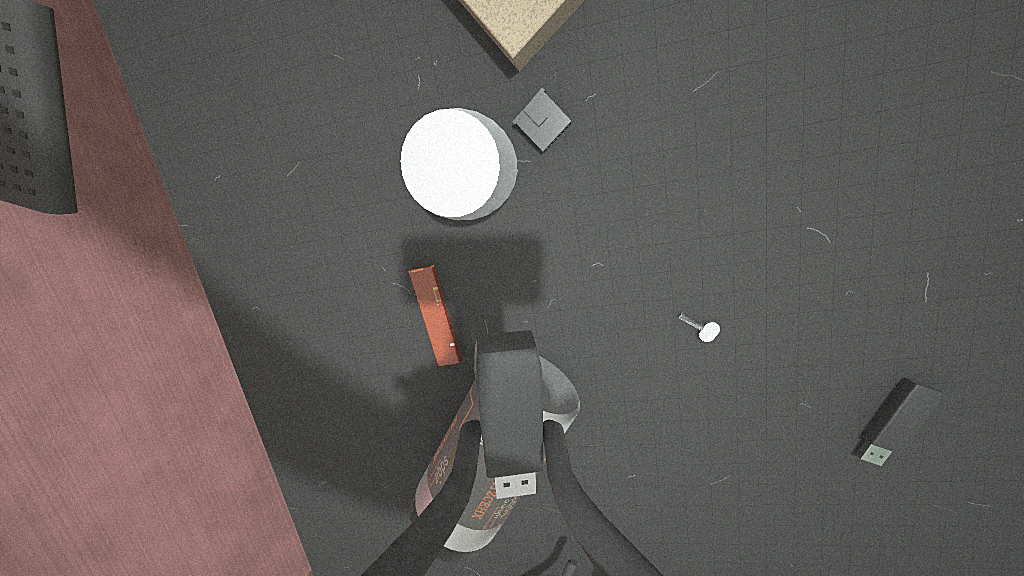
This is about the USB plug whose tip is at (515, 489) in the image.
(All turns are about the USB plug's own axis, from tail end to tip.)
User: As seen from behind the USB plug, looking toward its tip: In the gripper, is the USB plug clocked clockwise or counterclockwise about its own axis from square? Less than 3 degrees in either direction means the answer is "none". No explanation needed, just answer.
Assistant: counterclockwise

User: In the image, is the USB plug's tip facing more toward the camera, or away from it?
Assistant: away
